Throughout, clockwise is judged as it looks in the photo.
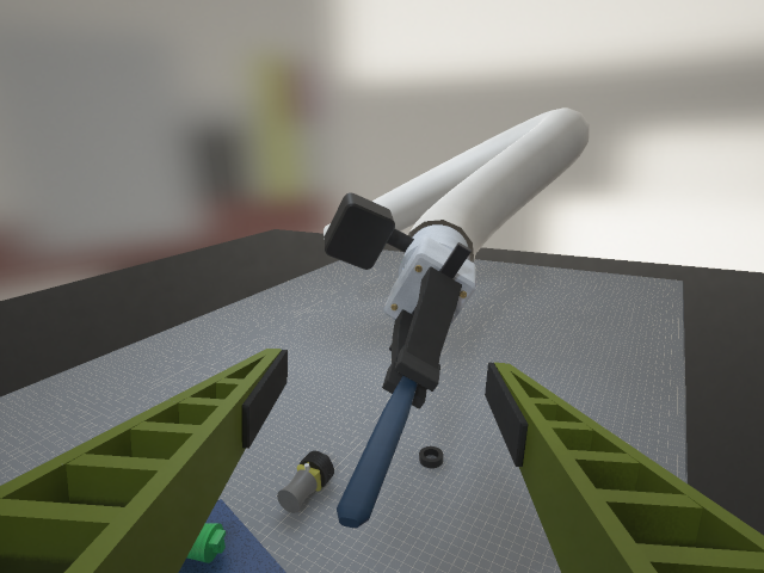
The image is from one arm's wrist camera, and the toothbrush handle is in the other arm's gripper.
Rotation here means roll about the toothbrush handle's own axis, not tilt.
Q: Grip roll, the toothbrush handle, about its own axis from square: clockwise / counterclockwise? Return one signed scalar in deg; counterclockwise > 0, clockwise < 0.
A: 32
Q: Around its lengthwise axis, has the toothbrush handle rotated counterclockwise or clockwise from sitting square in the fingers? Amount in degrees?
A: 32° counterclockwise
